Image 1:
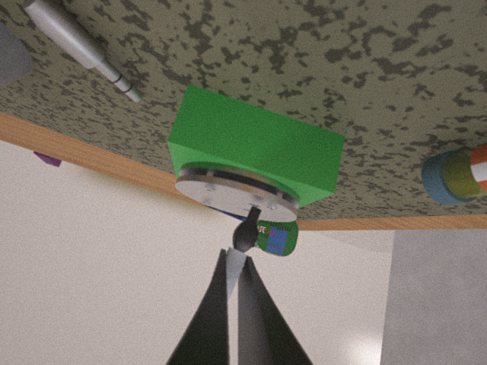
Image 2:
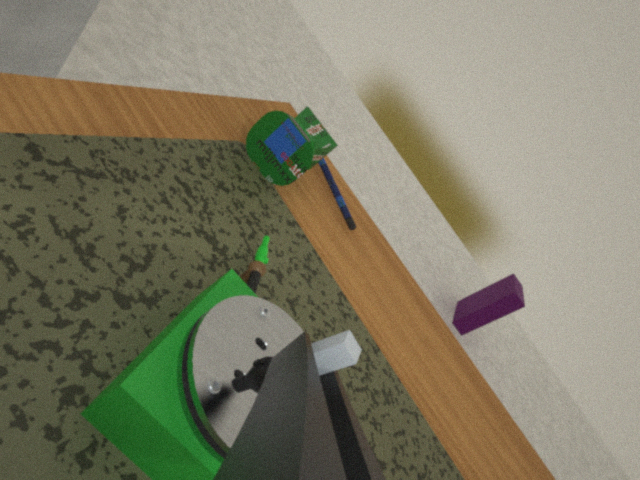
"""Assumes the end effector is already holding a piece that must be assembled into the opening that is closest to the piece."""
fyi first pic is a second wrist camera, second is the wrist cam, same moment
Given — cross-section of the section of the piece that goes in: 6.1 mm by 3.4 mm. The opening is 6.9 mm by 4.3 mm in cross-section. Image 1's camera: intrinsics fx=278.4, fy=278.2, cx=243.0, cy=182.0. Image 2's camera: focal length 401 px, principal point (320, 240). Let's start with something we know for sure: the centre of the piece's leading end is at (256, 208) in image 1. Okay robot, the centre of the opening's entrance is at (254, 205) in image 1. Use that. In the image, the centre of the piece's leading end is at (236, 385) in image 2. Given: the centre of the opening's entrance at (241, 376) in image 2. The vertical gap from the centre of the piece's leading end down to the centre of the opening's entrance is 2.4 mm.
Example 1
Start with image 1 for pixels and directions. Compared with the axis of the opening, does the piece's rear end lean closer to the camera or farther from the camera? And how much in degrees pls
1 degree closer

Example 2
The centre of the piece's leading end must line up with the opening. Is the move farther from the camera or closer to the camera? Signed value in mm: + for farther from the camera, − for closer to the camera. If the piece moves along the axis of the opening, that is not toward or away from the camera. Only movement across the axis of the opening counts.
6.7

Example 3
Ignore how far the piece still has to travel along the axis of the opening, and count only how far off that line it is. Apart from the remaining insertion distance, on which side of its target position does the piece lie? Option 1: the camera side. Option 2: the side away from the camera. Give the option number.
1

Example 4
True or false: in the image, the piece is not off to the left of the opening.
True

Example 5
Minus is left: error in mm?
1.7 mm

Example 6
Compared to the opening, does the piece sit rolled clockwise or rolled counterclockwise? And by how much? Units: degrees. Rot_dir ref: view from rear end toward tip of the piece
6 degrees clockwise

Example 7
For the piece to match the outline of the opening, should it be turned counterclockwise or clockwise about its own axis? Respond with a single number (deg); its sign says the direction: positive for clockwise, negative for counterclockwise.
-6

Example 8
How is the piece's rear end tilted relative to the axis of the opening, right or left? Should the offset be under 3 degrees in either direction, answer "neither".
Left

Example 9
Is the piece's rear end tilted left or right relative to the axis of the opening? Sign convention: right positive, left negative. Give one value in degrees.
-8

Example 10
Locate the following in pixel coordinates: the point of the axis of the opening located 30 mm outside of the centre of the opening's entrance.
(240, 258)

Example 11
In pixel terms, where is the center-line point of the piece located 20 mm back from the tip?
(242, 242)

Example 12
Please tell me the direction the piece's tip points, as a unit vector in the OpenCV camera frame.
[0.40, -0.88, 0.28]

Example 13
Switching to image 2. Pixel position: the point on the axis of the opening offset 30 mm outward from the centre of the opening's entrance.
(290, 348)

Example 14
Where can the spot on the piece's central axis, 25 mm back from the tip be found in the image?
(284, 369)

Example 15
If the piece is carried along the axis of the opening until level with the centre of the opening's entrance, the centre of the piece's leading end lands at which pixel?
(232, 387)

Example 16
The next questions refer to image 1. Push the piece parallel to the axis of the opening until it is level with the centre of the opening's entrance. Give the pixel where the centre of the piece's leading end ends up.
(257, 204)

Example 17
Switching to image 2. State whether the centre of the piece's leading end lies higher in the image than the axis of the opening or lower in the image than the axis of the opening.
Lower
